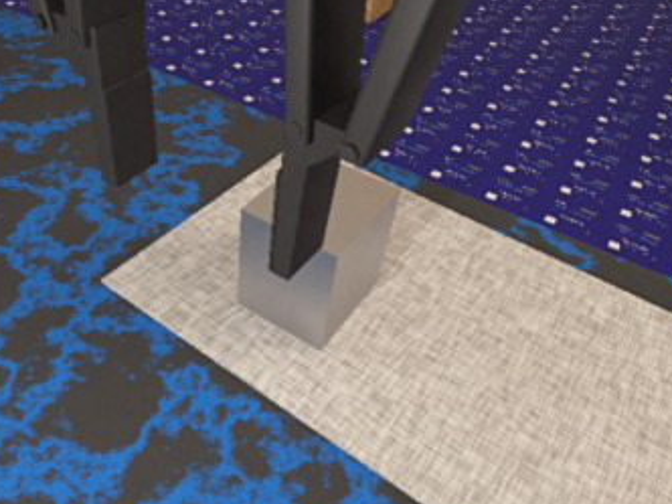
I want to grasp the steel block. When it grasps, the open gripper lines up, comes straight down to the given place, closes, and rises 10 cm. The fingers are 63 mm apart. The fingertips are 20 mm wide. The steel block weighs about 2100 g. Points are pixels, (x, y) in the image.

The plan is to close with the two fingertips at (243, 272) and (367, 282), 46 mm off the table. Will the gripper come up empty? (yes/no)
yes
